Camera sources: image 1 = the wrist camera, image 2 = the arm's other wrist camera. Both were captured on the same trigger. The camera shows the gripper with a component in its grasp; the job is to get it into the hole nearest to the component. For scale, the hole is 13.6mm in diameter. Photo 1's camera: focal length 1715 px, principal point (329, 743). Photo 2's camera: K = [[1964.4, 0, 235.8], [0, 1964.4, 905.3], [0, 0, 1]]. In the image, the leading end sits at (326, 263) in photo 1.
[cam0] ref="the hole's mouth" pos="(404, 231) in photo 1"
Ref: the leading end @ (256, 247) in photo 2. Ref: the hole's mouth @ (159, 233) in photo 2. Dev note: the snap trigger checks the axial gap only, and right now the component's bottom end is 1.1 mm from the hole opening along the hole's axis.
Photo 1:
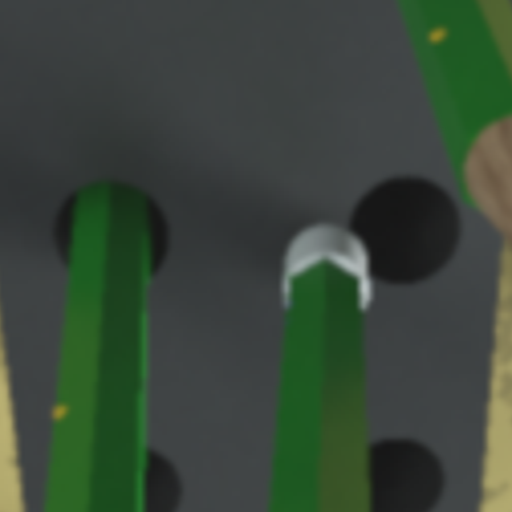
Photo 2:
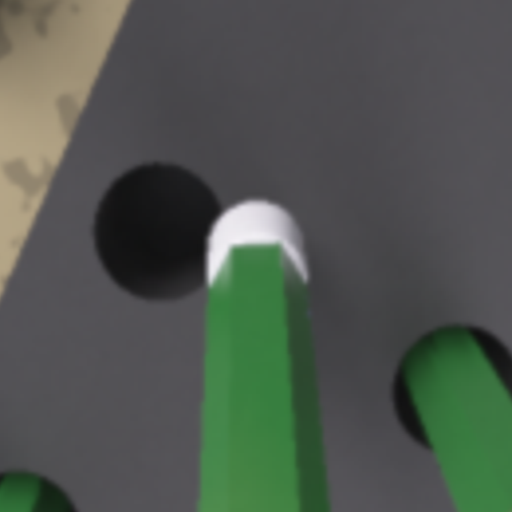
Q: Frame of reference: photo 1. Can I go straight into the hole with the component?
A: Not yet. Tilt the component's rear end 3 degrees to the right and 9 degrees away from the viewer, pivoting on its leading end. Shift the component 10 mm to the right. Then slide it straight in.
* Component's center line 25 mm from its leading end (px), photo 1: (324, 331)
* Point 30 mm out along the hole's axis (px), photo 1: (434, 348)
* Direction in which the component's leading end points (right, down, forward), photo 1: [0.01, -0.53, 0.85]
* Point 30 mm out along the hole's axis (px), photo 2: (144, 269)
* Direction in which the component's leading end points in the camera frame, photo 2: [0.00, -0.56, 0.83]
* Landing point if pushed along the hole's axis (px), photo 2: (256, 246)
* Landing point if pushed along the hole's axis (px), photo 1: (325, 259)
